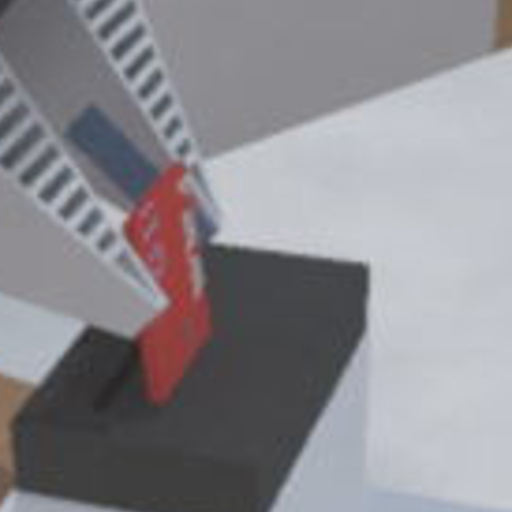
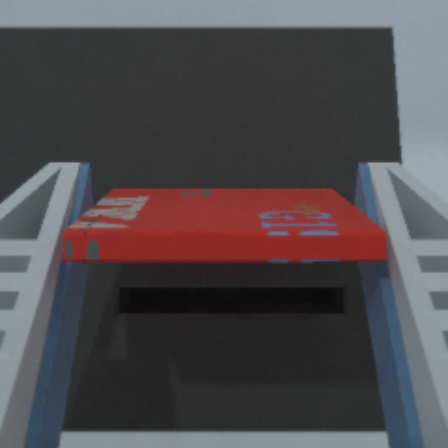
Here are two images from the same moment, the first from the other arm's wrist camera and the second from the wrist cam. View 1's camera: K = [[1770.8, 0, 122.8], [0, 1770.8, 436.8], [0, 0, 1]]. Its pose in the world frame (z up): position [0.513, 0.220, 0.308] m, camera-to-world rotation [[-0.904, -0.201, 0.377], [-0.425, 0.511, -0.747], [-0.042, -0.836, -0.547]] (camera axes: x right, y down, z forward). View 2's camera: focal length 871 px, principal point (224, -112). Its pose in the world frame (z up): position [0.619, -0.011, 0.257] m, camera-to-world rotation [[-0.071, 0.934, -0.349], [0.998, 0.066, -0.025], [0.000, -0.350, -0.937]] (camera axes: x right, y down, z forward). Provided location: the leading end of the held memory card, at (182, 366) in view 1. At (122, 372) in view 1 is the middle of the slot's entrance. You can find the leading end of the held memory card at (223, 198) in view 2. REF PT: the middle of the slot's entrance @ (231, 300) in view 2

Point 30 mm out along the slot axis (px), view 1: (114, 211)
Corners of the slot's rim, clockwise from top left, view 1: (141, 336), (154, 338), (103, 410), (88, 407)
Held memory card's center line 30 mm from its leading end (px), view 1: (155, 202)
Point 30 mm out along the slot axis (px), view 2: (234, 338)
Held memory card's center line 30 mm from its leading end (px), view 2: (224, 242)
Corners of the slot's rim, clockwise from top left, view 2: (118, 288), (343, 288), (344, 313), (117, 313)
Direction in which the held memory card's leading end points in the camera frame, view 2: [-0.01, 0.23, 0.97]
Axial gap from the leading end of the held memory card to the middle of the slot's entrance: 2 mm
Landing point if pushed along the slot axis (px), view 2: (223, 199)
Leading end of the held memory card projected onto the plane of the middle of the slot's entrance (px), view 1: (182, 378)

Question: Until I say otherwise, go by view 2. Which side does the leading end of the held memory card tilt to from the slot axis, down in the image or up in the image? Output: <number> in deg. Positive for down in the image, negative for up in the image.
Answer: -6.9

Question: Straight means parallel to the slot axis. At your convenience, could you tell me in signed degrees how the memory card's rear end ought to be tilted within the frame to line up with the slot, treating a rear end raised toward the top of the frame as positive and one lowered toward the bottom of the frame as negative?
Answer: +6.9°

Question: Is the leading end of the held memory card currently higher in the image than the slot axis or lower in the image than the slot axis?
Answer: Higher

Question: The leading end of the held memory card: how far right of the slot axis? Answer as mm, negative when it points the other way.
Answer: -1

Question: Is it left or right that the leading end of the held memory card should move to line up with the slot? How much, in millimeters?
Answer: Right, 1 mm

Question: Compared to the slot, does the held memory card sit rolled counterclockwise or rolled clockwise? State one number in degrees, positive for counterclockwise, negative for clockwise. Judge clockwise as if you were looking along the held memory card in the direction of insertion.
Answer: 0.0

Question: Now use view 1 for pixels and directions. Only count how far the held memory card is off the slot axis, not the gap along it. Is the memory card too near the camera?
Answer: Yes
